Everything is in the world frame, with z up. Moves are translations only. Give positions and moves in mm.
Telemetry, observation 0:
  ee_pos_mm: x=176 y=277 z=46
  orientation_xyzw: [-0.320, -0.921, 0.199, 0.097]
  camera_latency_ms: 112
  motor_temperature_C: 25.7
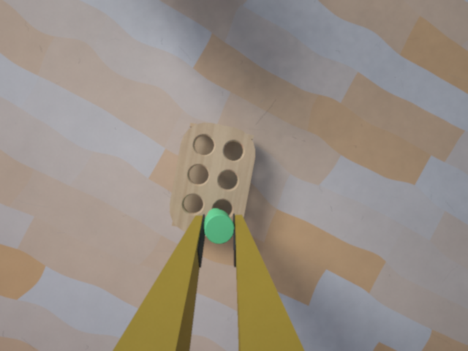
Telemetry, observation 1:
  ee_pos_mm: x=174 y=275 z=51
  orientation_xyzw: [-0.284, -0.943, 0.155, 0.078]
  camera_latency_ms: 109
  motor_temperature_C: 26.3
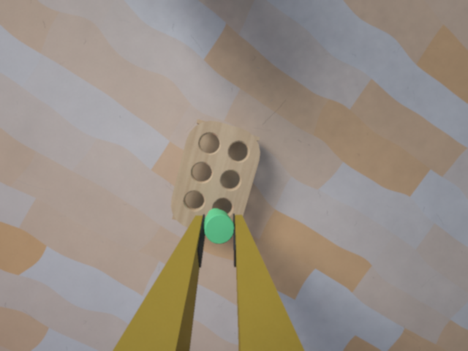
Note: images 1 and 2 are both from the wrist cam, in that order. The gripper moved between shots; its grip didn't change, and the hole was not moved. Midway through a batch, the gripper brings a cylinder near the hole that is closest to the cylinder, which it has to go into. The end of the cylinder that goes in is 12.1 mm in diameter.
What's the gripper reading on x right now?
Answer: 174 mm

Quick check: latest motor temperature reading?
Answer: 26.3 C

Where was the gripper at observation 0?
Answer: x=176 y=277 z=46

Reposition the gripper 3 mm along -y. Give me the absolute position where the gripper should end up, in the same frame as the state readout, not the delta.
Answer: x=174 y=272 z=51
